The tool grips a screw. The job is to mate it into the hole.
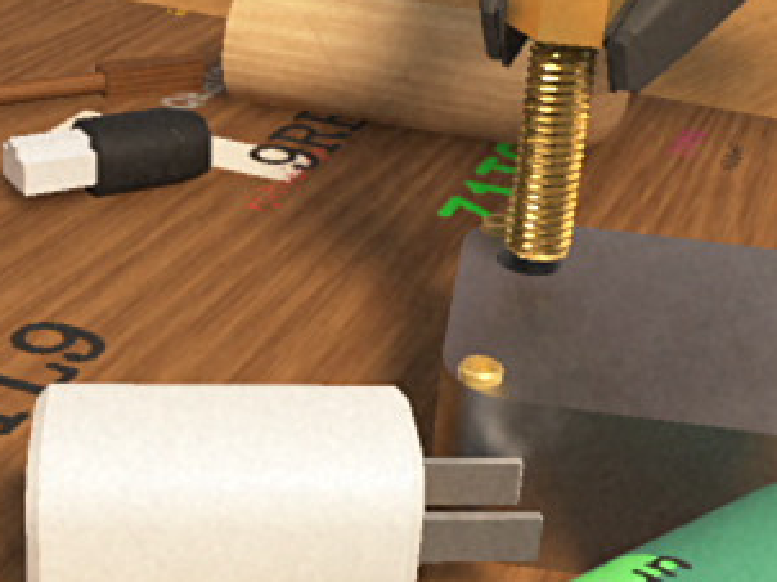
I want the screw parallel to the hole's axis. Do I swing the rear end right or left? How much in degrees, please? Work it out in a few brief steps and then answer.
Tip at x=536, y=247
30 mm back along its center line: x=562, y=60
If it were straight, that would be at x=560, y=59
The difference has a component of 2.4 px right
At about 6.95 px/mm, that's 2.4 / 6.95 = 0.3 mm
Its rear end leans asin(0.3 / 30) = 1° that way, so its tip points left
Answer: 1° left
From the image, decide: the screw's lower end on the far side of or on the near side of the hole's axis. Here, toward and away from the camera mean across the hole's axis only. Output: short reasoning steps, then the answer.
Tip at x=536, y=247, hole at x=529, y=261
Gap along the axis ≈ 4.2 mm
Pushed straight in, it lands at x=533, y=272
Its miss has a component of 10.5 px to the near side
Scale that way ≈ 2.69 px/mm
Offset = 10.5 / 2.69 = 3.9 mm
Answer: Near side
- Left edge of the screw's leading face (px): x=505, y=243
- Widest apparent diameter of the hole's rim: 66 px
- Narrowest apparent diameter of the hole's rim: 27 px
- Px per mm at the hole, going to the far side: 2.7
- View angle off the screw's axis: 65°
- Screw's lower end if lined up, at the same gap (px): x=532, y=236
